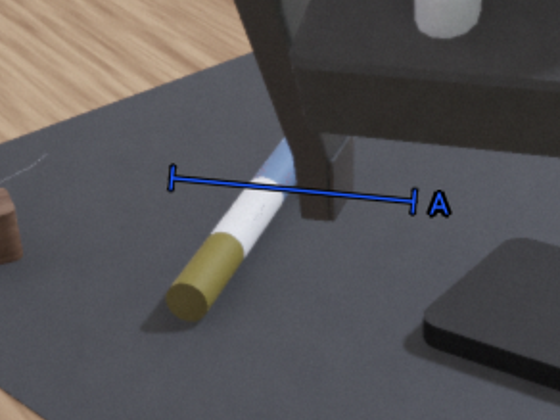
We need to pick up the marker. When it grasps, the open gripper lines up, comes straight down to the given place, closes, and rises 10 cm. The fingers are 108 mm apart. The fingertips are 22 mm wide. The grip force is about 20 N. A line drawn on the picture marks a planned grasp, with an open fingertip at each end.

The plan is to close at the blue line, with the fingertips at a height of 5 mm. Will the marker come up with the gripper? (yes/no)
yes
